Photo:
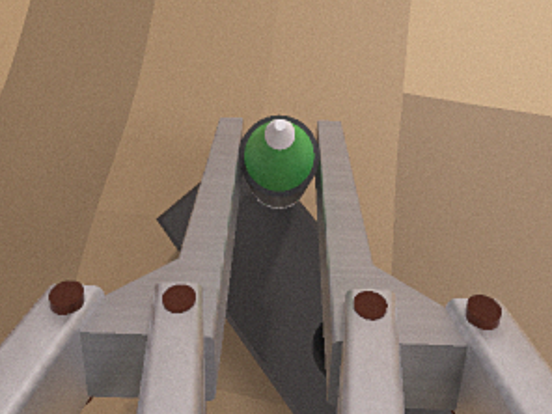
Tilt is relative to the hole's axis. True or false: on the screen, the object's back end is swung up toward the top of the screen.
False
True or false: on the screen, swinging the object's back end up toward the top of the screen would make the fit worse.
False
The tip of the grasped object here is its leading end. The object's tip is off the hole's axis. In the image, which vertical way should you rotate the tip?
Down
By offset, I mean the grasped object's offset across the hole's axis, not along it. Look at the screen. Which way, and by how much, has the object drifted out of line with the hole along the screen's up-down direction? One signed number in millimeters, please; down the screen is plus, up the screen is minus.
-41 mm
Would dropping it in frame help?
Yes
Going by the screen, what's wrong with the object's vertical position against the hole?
It's high
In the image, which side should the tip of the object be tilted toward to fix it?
Right
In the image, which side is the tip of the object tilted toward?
Left
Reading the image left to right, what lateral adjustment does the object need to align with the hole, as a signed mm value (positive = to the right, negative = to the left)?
+15 mm
